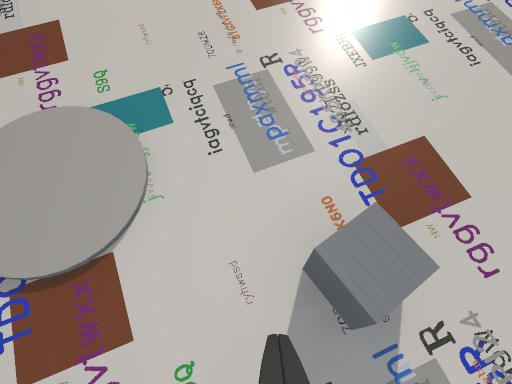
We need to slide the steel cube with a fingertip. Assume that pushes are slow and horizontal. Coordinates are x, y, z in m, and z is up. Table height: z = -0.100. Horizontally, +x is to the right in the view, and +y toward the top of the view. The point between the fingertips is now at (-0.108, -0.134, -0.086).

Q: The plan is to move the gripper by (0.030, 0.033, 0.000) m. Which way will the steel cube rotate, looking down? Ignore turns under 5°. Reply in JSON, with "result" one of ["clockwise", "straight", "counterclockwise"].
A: {"result": "clockwise"}
